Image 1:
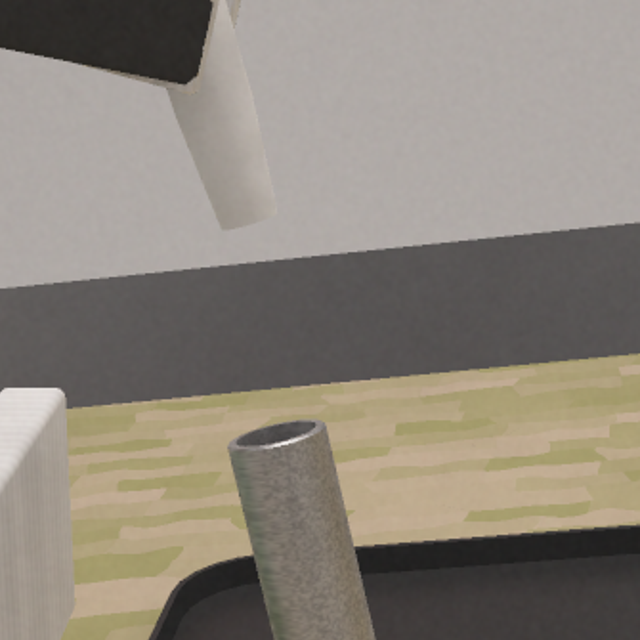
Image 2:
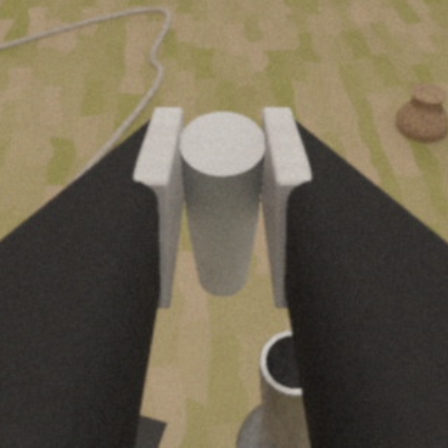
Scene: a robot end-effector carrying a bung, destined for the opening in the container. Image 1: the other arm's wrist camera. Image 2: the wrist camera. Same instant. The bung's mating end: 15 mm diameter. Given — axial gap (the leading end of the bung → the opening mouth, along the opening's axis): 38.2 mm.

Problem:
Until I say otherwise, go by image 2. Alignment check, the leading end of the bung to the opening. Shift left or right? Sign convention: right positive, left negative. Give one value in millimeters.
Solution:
16.7
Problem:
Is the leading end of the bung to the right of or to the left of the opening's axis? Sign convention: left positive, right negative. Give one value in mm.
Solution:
16.7
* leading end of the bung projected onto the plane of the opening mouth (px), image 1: (294, 411)
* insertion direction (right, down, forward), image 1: [0.22, 0.96, 0.19]
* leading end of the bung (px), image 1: (249, 221)
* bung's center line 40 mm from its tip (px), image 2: (222, 160)
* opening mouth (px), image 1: (276, 433)
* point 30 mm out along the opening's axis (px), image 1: (238, 277)
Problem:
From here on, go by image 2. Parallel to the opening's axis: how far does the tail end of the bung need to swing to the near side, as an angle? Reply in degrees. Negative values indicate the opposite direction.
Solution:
-3
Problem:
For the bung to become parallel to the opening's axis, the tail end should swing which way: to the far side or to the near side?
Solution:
far side
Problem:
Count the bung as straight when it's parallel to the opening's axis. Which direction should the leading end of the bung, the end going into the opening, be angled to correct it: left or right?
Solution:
right
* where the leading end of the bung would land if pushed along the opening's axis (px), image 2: (230, 361)
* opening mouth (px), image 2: (294, 361)
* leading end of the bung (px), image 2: (222, 275)
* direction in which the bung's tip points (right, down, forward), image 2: [0.00, 0.71, 0.71]
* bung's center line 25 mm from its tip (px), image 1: (210, 94)
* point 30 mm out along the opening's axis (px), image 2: (295, 295)
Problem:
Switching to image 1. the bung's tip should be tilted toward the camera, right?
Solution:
yes
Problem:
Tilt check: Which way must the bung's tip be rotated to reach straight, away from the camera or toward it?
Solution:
The tip must be rotated 2° toward the camera.
